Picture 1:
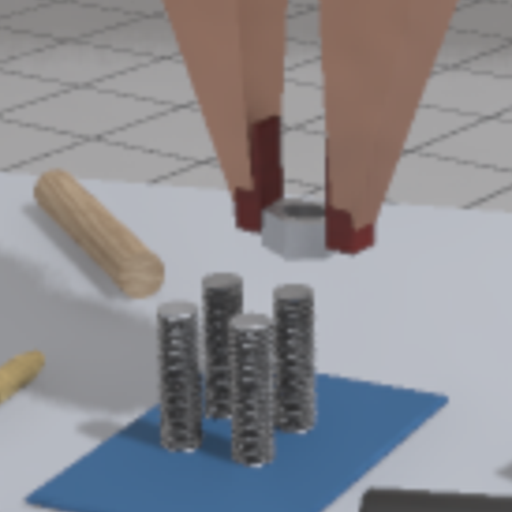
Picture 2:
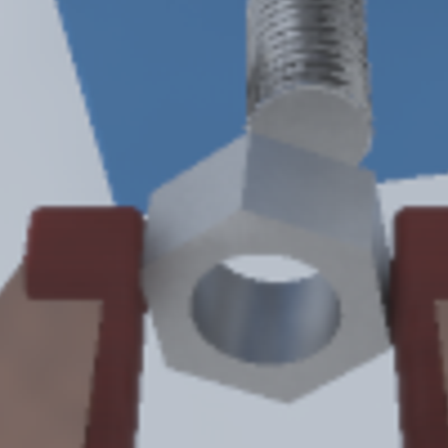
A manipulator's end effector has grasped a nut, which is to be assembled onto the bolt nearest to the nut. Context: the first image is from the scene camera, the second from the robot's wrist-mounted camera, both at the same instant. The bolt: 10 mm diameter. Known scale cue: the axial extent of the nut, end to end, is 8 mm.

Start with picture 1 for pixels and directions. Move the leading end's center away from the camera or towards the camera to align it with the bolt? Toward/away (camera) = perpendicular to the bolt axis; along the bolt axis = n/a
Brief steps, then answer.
Picture 1: leading end at x=302, y=247, bolt at x=293, y=290
Picture 2: leading end at x=273, y=228, bolt at x=309, y=137
Let g be the gap along the axis, d the offset away from picture 1's camera, and s the offset to the right in picture 1
s ≈ 2.2 mm
In picture 1 it looks 9.6 mm out along the axis: 0.94 g + 0.34 d = 9.6
In picture 2 it looks -2.8 mm across the axis (right is positive): 0.57 d - 0.82 s = -2.8
Solving: g = 10.8 mm, d = -1.7 mm
Answer: Away

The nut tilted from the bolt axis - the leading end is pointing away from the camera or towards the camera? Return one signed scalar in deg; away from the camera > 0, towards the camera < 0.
2

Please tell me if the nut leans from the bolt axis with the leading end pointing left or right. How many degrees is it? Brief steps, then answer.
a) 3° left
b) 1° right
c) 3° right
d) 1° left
Leading end at x=302, y=247
10 mm back along its center line: x=305, y=204
If it were straight, that would be at x=302, y=204
The difference has a component of 2.9 px right
At about 4.51 px/mm, that's 2.9 / 4.51 = 0.6 mm
Its tail end leans asin(0.6 / 10) = 3° that way, so its leading end points left
Answer: a
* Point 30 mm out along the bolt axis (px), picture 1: x=292, y=161
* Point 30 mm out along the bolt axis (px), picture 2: x=317, y=426
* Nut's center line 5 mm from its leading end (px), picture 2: x=268, y=276
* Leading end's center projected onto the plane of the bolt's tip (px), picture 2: x=273, y=136
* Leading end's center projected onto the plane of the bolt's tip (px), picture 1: x=303, y=293

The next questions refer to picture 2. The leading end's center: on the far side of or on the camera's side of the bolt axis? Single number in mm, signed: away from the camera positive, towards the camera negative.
-0.1
